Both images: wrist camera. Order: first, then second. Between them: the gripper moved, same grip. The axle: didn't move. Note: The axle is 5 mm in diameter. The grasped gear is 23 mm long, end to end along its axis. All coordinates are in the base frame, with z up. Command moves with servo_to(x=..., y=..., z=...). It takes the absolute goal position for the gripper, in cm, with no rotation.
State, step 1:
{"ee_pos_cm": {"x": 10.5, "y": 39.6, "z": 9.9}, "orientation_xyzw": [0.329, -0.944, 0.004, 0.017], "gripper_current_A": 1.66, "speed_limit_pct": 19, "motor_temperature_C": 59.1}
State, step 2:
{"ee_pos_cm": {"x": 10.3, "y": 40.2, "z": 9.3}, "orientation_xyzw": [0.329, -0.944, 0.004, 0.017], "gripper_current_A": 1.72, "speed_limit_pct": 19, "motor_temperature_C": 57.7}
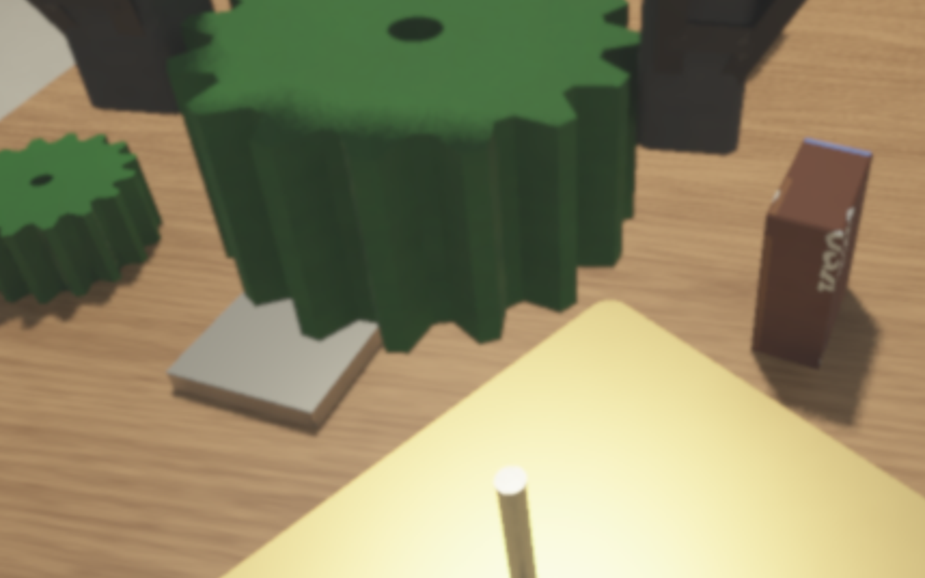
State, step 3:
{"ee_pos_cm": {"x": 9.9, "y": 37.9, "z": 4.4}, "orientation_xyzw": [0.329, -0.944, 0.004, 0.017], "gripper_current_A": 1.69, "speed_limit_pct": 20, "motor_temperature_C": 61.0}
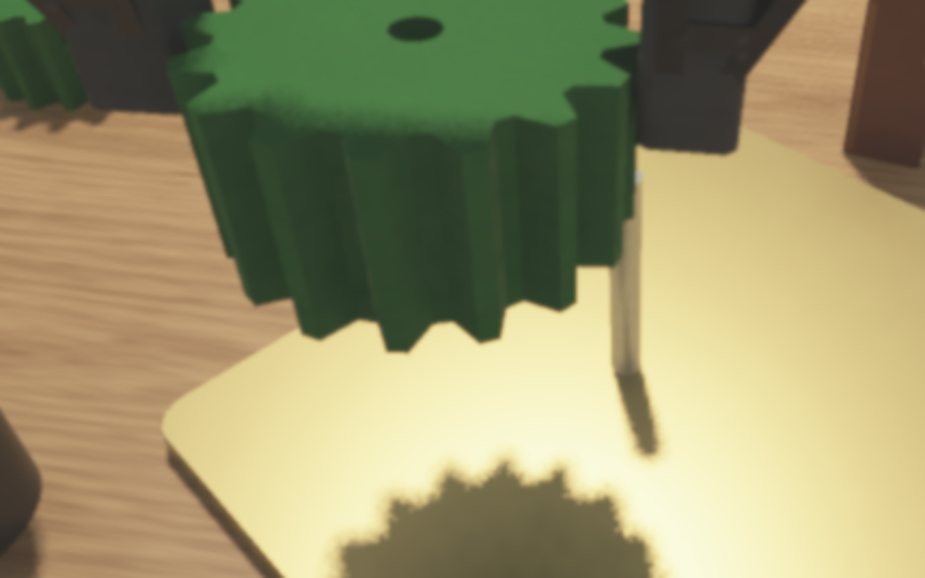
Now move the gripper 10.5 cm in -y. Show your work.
Now at {"x": 9.9, "y": 37.9, "z": 4.4}
Move by {"x": 0.0, "y": -10.5, "z": 0.0}
x: 9.9 + 0.0 = 9.9
y: 37.9 - 10.5 = 27.4
z: 4.4 + 0.0 = 4.4
Final answer: servo_to(x=9.9, y=27.4, z=4.4)
